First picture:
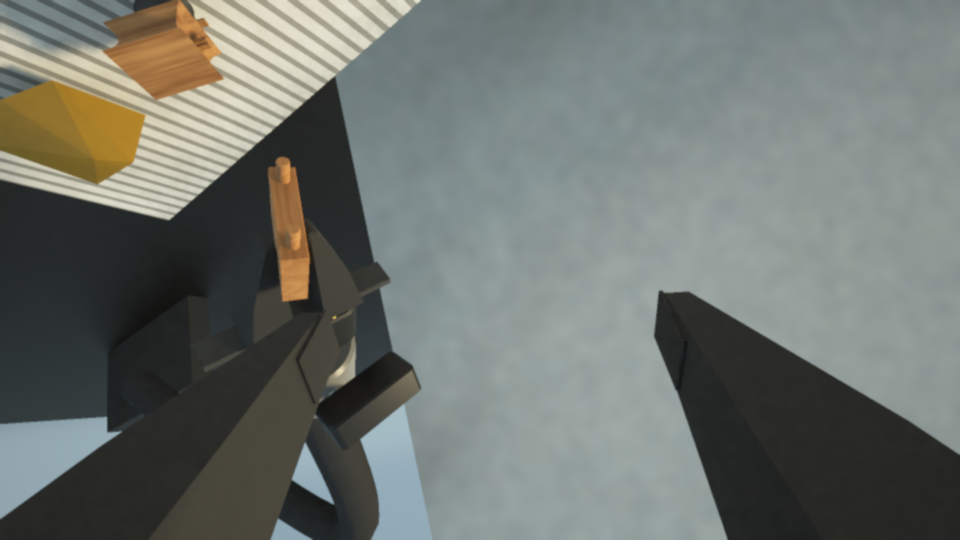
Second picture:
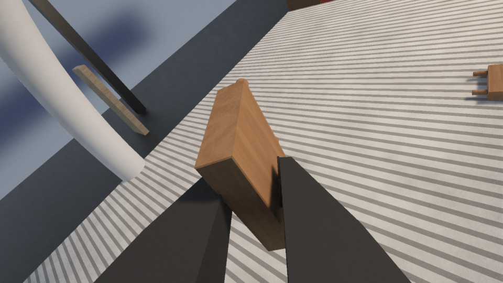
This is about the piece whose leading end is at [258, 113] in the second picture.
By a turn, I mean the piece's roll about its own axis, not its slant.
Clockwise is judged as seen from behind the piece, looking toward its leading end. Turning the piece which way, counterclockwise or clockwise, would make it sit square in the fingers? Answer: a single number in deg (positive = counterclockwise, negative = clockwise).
-20
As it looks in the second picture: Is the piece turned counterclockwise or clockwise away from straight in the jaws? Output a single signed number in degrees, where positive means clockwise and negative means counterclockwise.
-20
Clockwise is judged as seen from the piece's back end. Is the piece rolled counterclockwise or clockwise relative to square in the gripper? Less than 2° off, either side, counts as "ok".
counterclockwise
